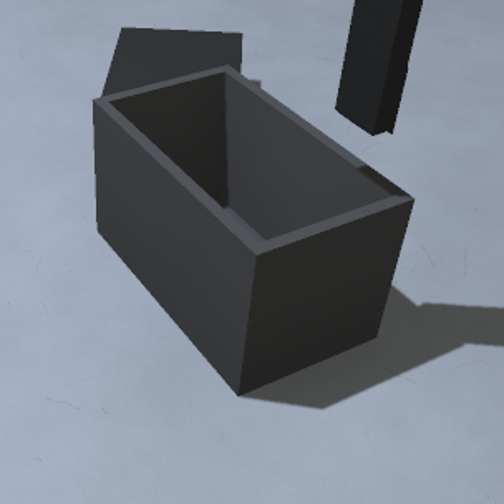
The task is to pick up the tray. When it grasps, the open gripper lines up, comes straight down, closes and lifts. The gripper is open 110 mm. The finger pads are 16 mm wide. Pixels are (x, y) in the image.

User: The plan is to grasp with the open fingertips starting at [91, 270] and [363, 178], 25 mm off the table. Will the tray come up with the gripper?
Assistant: Yes
